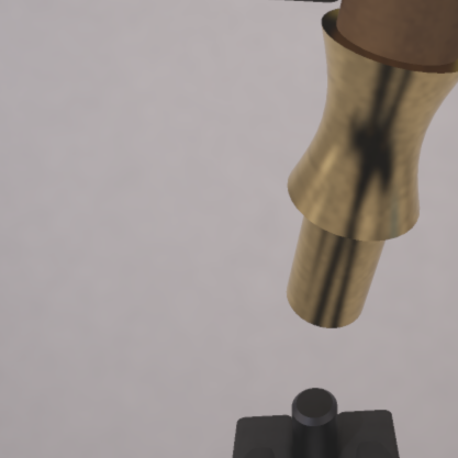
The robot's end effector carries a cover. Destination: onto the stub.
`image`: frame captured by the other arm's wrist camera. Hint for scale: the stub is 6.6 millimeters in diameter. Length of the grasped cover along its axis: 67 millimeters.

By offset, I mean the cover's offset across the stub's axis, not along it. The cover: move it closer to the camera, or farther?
Closer
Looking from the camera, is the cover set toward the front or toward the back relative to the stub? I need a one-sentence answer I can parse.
It is set toward the back.
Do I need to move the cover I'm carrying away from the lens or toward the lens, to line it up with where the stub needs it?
I need to move it toward the lens.
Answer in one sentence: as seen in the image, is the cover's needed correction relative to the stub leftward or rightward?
Its needed correction is leftward.
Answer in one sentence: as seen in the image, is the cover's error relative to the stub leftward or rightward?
Its error is rightward.
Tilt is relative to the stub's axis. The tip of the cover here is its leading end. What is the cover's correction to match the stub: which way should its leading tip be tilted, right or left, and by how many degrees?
Right, 12 degrees
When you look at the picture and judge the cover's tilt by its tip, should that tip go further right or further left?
The tip should go further right.
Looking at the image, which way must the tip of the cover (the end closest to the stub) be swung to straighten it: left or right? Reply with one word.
right
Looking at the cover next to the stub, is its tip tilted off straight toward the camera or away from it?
Its tip is tilted off away from the camera.
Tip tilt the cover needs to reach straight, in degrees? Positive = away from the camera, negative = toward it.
-10°
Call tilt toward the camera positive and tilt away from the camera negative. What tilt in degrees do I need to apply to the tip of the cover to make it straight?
+10°
